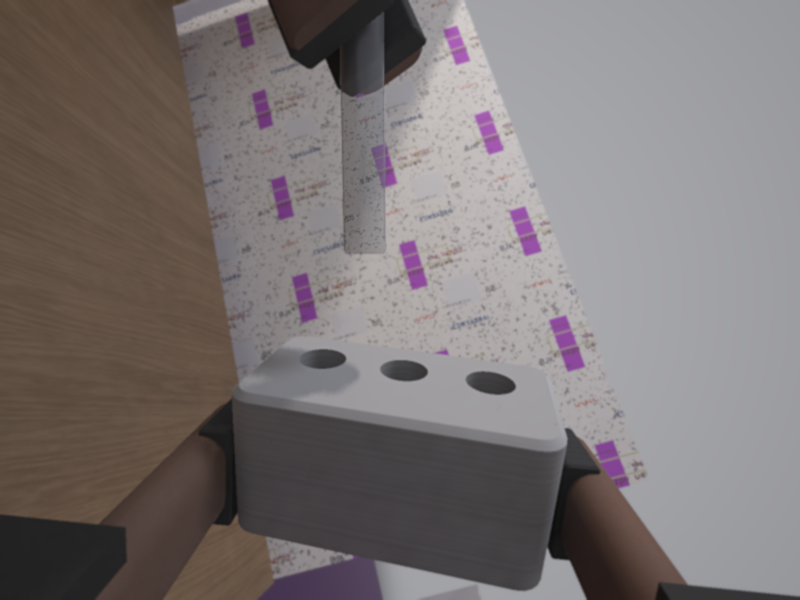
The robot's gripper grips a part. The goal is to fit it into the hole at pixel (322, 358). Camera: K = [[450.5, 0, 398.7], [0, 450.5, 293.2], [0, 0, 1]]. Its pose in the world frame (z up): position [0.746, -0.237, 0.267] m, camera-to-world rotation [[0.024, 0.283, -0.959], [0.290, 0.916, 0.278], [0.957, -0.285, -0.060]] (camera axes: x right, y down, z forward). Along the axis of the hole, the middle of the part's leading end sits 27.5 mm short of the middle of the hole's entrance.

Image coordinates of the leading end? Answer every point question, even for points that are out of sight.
[364, 253]
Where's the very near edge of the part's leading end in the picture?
[365, 254]
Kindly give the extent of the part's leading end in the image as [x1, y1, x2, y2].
[346, 253, 383, 254]
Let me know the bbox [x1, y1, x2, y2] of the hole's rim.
[299, 349, 346, 368]
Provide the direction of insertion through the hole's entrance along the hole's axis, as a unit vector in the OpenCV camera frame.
[-0.06, 0.96, 0.28]
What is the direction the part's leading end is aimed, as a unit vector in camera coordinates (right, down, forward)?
[0.01, 1.00, 0.10]
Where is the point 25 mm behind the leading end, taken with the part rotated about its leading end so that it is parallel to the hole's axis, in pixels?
[369, 146]
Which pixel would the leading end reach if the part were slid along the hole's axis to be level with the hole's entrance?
[360, 357]
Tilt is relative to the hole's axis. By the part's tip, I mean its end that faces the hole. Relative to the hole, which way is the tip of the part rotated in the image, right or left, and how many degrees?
Right, 2.7 degrees
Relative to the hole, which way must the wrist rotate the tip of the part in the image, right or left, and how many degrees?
Left, 2.7 degrees
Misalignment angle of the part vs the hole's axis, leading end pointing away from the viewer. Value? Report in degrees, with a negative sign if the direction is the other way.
-11.1
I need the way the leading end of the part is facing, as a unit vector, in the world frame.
[0.19, 0.94, -0.28]
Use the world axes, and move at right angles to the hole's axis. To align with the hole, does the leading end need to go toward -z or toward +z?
-z
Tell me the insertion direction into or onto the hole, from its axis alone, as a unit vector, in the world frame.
[0.00, 0.94, -0.35]
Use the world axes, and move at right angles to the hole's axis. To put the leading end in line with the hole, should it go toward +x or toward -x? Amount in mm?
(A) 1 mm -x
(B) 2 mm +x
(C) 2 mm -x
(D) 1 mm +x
B
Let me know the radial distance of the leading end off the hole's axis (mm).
10 mm
